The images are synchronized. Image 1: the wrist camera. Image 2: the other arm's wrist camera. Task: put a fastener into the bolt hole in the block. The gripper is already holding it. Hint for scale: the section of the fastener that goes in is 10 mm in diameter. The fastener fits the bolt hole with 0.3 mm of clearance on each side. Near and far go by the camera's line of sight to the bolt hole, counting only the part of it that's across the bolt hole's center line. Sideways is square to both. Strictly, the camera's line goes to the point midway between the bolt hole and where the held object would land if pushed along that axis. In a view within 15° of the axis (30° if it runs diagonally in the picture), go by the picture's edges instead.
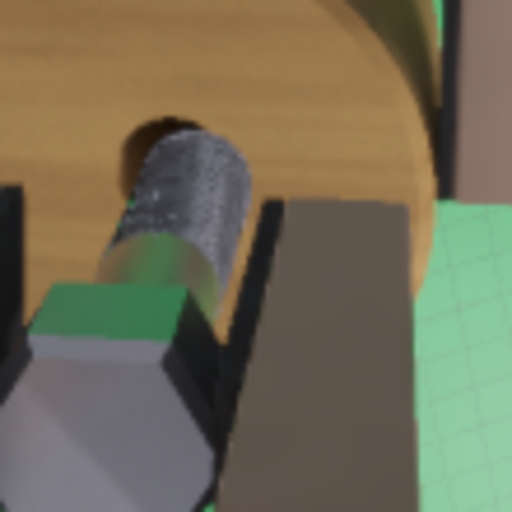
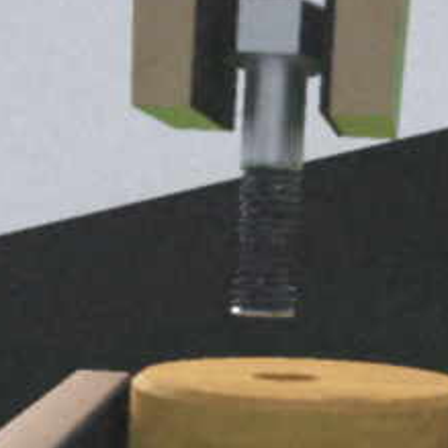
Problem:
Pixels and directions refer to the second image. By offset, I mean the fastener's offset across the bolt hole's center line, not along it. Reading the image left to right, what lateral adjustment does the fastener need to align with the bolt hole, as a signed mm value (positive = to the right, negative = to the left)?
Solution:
+4.1 mm

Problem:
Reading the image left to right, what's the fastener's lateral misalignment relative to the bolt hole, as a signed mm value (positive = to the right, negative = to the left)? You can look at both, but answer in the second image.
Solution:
-4.1 mm

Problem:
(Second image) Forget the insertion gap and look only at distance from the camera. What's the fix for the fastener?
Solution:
Move it away from the camera.

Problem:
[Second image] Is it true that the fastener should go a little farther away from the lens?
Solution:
Yes

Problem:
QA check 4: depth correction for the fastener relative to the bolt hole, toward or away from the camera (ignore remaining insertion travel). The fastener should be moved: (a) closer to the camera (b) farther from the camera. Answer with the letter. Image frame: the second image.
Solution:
b
